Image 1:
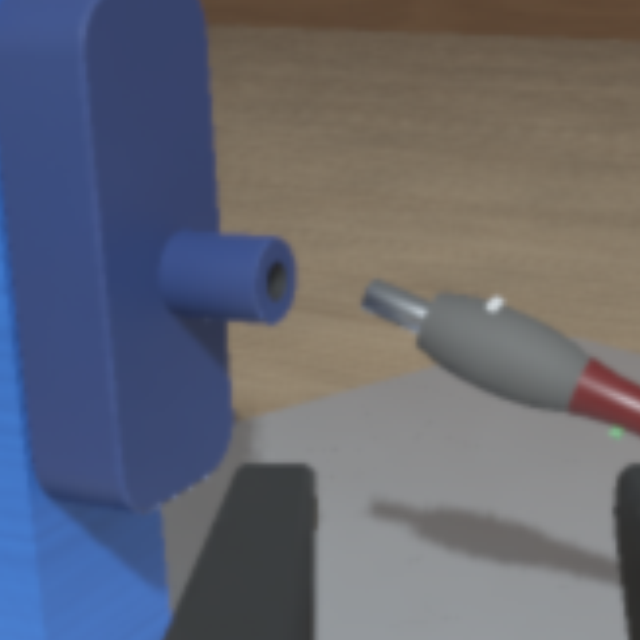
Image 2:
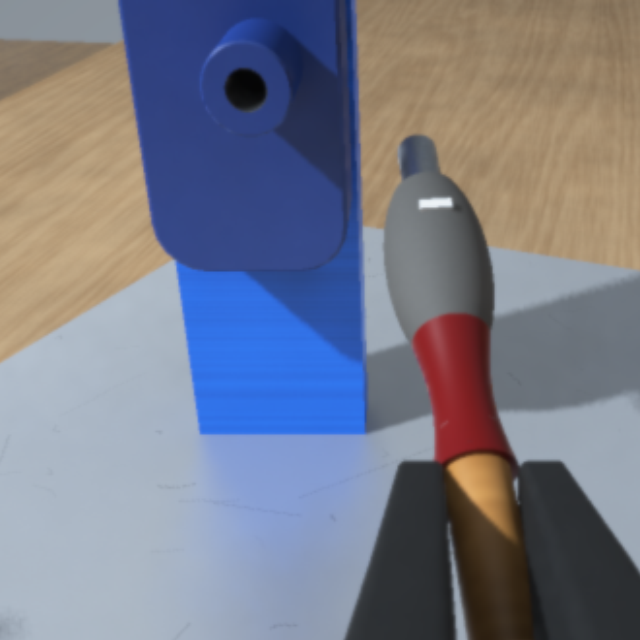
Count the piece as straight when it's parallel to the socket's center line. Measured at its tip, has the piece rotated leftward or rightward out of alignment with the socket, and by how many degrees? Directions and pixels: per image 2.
Leftward, 12°
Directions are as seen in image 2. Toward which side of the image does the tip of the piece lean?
Left
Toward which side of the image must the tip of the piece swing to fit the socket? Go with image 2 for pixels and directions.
Right
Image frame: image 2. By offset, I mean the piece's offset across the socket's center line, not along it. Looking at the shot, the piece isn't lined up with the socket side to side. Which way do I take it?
Left
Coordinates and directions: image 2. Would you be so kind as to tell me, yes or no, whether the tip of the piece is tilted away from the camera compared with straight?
No
